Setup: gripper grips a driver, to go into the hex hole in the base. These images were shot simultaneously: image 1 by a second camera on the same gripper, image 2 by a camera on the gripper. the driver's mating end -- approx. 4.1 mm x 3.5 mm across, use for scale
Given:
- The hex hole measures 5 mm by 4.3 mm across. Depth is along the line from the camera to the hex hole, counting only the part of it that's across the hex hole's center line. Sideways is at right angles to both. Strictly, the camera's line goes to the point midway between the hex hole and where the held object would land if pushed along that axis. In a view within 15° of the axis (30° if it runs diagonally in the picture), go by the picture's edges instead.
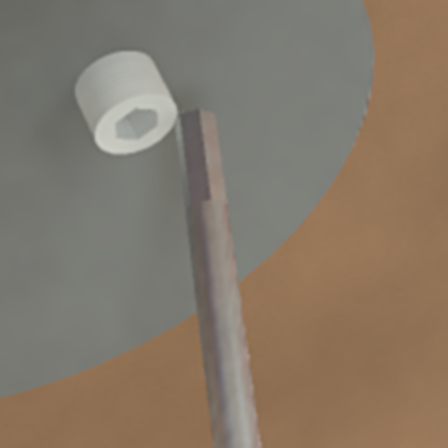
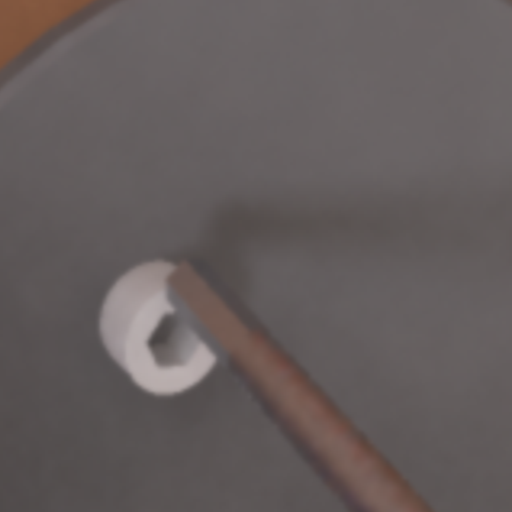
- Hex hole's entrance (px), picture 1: (136, 124)
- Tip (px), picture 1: (194, 116)
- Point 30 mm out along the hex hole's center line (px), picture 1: (259, 379)
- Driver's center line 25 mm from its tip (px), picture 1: (226, 362)
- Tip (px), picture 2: (184, 277)
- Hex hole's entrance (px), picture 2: (175, 339)
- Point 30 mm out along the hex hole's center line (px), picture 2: (350, 506)
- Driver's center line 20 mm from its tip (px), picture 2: (326, 438)
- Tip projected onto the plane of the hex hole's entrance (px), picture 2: (175, 270)
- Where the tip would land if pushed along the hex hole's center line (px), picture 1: (187, 104)
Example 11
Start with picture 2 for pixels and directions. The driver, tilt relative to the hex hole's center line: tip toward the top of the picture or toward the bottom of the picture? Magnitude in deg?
Up, 5°
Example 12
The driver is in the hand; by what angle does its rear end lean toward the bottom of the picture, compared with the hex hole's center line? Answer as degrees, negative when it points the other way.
5
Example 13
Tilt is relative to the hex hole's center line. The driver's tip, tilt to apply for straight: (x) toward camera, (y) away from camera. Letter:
y
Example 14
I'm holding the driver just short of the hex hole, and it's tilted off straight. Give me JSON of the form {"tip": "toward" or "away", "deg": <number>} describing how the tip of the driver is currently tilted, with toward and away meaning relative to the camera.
{"tip": "toward", "deg": 18}
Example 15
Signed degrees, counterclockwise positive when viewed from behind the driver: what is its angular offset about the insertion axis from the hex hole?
-11
